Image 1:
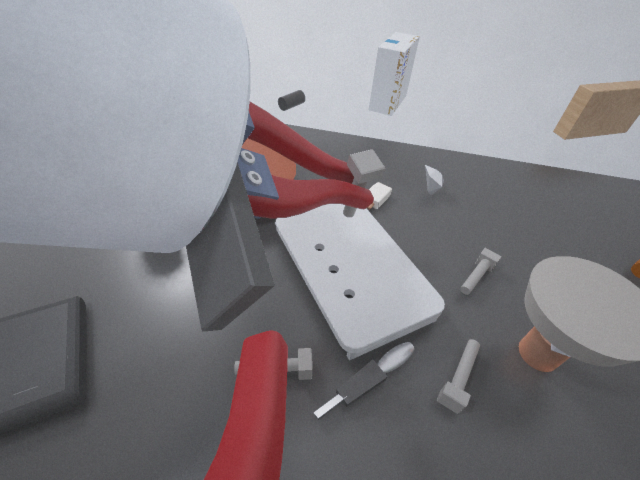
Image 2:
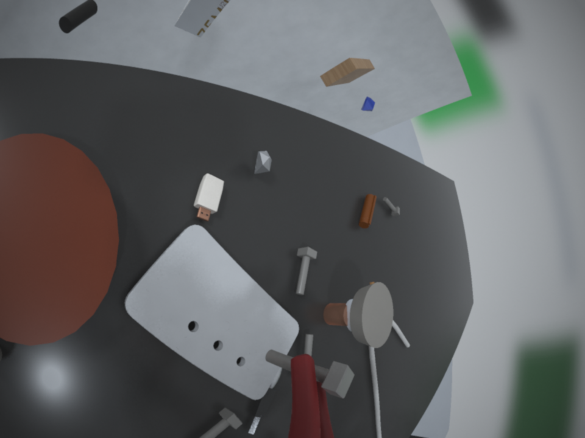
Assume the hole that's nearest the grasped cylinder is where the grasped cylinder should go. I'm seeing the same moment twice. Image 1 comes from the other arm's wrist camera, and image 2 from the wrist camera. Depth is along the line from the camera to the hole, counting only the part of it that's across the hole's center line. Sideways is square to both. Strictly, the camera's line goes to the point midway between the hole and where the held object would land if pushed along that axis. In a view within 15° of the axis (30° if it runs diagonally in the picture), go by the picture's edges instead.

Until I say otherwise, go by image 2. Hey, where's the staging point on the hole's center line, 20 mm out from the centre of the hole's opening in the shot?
(236, 353)
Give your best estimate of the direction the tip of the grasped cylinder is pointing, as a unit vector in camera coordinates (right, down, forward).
[-0.81, -0.01, 0.59]
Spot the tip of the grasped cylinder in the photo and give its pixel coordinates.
(270, 355)
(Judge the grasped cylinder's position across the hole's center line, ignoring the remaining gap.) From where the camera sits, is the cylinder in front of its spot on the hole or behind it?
behind
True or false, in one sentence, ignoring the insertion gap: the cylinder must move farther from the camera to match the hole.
False, it must not move farther from the camera.
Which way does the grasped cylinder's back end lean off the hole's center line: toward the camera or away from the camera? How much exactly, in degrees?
Away, 14 degrees
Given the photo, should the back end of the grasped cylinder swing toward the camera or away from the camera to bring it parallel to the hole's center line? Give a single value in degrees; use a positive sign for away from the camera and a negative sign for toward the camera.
-14
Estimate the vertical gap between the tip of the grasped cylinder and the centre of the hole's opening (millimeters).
43.2 mm
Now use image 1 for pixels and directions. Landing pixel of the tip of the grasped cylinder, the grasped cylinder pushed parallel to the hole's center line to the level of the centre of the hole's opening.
(340, 267)
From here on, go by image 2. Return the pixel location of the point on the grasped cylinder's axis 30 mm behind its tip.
(329, 377)
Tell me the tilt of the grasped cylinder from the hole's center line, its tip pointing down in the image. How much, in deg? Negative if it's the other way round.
-5
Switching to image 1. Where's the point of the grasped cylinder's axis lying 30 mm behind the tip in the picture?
(363, 172)
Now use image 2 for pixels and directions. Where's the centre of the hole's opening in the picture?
(218, 345)
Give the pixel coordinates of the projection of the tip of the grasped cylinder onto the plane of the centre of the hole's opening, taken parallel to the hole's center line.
(223, 340)
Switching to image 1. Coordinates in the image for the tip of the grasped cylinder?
(348, 212)
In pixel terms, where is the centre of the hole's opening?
(333, 269)
